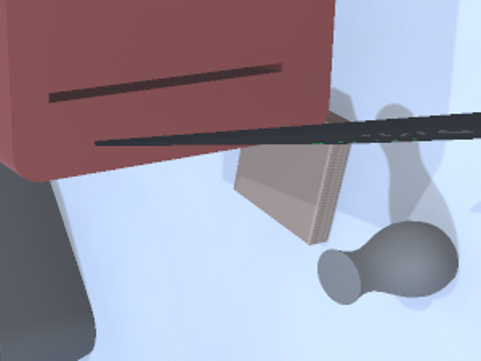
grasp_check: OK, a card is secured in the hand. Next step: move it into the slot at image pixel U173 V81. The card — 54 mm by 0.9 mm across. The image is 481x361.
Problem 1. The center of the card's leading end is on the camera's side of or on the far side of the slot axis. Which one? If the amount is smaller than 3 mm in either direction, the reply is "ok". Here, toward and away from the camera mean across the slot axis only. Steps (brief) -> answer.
Leading end at (229, 142), slot at (173, 81)
Gap along the axis ≈ 19.0 mm
Pushed straight in, it lands at (169, 121)
Its miss has a component of 9.3 px away from the camera
Scale that way ≈ 4.11 px/mm
Offset = 9.3 / 4.11 = 2.3 mm
=> ok
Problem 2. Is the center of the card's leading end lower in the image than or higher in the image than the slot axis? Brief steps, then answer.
Leading end at (229, 142), slot at (173, 81)
Gap along the axis ≈ 19.0 mm
Pushed straight in, it lands at (169, 121)
Its miss has a component of 38.9 px down in the image
Scale that way ≈ 4.98 px/mm
Offset = 38.9 / 4.98 = 7.8 mm
=> Lower
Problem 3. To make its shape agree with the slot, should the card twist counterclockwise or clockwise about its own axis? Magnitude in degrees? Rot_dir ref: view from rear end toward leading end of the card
8° counterclockwise
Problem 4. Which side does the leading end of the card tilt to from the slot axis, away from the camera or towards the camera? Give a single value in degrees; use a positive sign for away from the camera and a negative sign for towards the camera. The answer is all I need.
7
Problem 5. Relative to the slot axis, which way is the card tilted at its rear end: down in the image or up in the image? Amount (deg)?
14° up
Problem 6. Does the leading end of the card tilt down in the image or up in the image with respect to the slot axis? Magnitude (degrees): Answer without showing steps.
14° down
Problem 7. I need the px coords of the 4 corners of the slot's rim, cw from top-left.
(51, 92), (282, 62), (281, 71), (51, 102)
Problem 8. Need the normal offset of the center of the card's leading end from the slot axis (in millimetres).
8.1
